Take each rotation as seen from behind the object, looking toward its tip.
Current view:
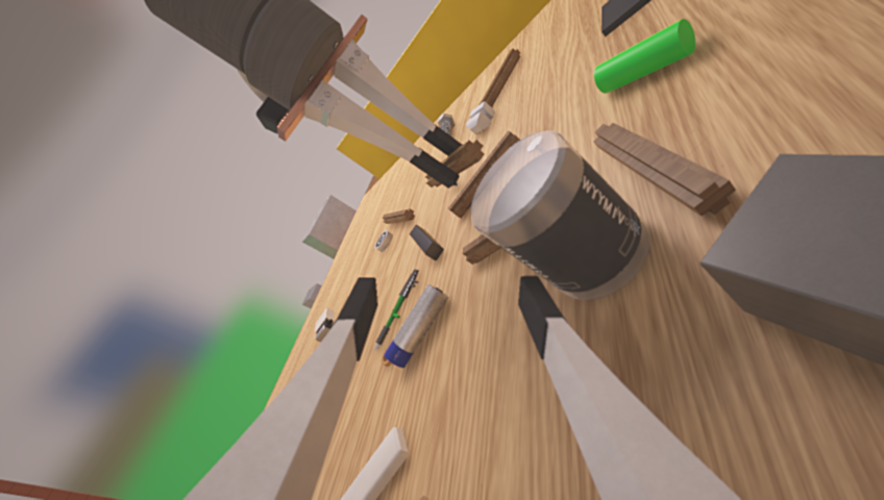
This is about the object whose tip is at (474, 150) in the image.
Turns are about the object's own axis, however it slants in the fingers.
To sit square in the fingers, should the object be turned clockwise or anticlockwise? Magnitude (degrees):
7° clockwise
